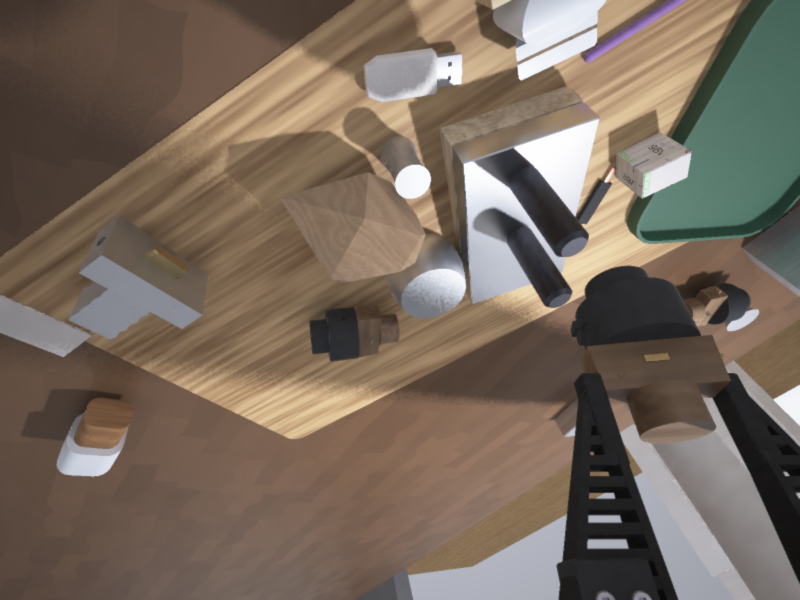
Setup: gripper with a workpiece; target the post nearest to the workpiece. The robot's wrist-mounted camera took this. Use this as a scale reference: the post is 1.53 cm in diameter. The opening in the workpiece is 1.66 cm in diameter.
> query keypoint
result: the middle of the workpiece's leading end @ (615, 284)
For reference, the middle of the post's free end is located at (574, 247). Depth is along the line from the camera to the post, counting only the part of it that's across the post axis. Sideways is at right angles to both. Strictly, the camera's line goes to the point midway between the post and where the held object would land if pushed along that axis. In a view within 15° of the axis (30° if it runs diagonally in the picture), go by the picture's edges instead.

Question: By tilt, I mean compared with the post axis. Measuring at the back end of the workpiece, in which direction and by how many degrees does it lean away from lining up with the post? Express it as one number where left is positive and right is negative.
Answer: +11°
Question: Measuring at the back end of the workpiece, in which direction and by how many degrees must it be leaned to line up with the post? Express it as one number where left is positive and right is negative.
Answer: -11°
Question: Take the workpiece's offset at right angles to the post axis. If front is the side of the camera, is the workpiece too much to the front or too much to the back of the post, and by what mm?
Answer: Too much to the front, 2 mm.
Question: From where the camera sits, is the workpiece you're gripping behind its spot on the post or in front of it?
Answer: In front
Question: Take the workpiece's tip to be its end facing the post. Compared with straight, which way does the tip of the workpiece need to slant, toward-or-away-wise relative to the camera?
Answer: Toward the camera
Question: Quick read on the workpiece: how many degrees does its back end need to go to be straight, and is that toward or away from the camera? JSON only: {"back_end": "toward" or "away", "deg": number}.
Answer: {"back_end": "away", "deg": 10}
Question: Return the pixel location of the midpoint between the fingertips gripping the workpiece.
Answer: (653, 377)
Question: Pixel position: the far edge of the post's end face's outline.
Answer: (578, 253)
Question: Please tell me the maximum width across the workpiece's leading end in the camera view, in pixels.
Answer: 65
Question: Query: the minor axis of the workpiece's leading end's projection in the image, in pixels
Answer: 33
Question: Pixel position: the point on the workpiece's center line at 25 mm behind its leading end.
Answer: (638, 341)
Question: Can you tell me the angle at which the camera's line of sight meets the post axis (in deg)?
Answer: 59
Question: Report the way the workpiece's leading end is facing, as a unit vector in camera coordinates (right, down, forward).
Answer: [0.00, -0.80, 0.60]
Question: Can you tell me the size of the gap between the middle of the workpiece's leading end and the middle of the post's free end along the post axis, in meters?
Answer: 0.025
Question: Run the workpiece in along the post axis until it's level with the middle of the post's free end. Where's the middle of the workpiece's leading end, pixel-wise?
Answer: (580, 239)
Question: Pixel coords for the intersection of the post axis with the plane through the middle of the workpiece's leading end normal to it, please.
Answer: (607, 292)
